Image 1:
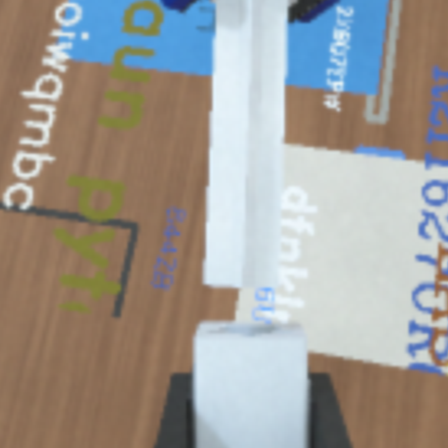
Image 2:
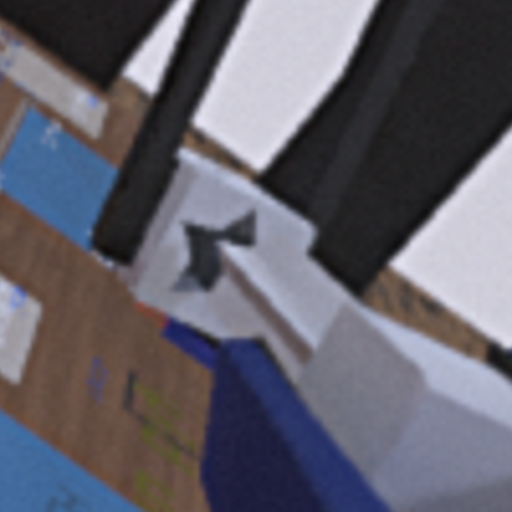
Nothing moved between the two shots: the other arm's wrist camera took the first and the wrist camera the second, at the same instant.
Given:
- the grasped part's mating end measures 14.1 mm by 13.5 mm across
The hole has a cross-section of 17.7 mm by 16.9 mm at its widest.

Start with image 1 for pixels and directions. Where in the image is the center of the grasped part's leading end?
[241, 285]
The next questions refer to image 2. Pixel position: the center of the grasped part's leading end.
[252, 276]
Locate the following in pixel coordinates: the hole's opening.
[224, 263]
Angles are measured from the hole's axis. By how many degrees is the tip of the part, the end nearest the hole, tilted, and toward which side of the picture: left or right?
3° to the right
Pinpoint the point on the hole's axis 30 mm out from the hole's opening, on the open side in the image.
[283, 318]
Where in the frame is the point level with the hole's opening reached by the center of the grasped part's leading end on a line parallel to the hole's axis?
[237, 262]
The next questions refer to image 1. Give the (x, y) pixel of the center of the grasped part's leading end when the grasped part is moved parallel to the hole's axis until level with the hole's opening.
[241, 330]
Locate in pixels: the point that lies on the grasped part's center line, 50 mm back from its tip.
[250, 29]
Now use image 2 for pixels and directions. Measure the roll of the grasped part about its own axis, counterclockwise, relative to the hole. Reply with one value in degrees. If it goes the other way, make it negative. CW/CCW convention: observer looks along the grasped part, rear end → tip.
0
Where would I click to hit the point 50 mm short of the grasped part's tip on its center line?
[354, 389]
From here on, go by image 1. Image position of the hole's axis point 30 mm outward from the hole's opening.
[250, 170]
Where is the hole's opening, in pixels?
[250, 329]
